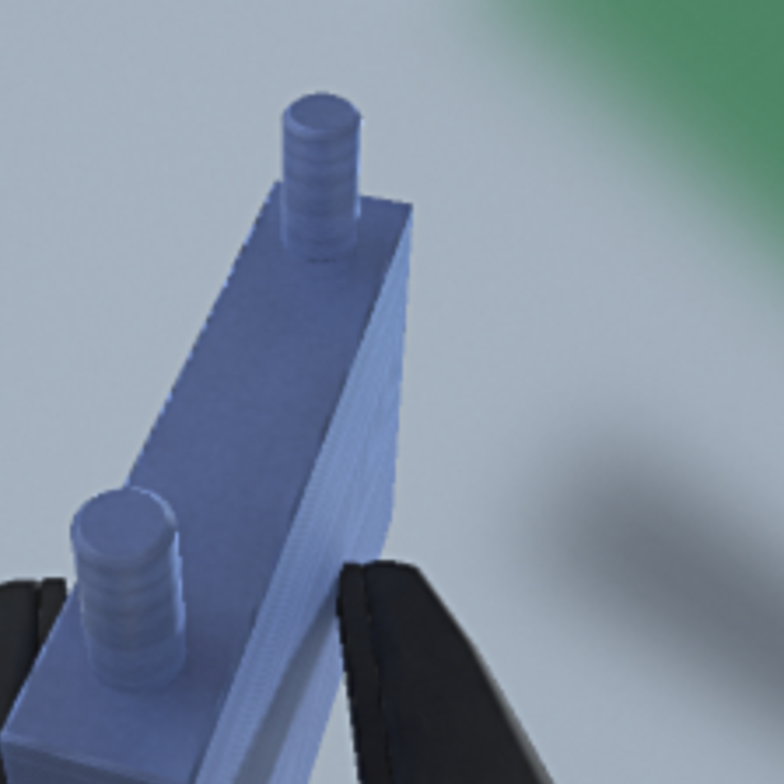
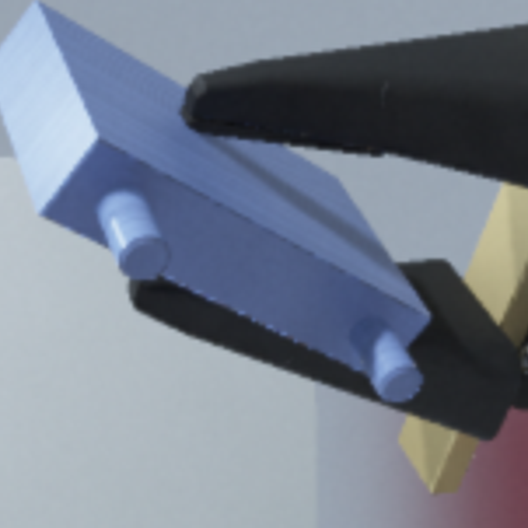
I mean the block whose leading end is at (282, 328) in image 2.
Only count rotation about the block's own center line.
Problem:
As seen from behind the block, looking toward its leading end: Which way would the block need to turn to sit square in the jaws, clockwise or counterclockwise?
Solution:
clockwise
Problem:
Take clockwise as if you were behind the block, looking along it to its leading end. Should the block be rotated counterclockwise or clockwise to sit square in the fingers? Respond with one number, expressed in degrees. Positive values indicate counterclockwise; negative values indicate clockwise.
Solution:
-21
